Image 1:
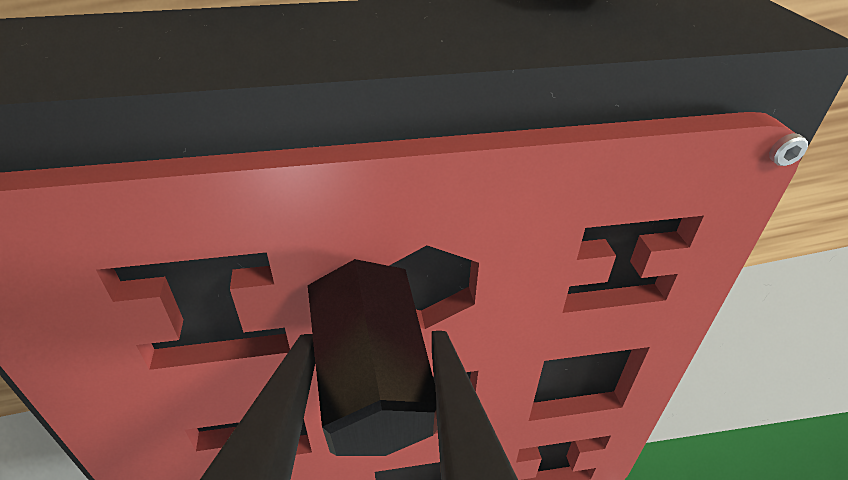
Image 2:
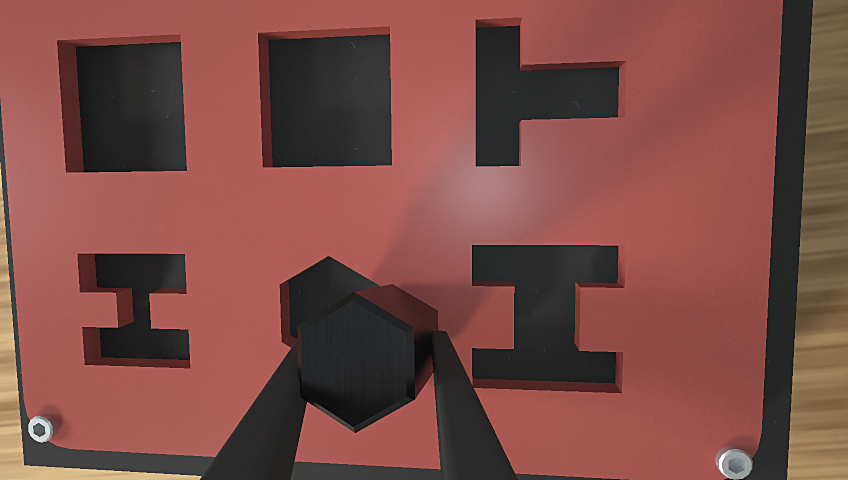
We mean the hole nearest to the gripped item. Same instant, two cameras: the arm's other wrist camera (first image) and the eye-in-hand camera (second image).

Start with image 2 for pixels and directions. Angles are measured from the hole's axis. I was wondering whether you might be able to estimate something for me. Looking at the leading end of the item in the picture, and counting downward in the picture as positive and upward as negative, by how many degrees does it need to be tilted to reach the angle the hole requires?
-8°
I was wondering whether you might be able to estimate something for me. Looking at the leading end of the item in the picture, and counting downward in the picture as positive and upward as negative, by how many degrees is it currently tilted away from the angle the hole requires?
+8°
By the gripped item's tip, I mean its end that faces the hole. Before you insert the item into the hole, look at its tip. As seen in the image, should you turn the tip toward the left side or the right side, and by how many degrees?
The left side, 3 degrees
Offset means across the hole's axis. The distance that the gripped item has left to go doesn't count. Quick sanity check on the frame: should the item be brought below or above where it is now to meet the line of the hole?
Above
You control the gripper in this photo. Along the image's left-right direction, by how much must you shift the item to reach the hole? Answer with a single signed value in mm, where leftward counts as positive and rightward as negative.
+14.9 mm
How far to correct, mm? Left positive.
14.9 mm
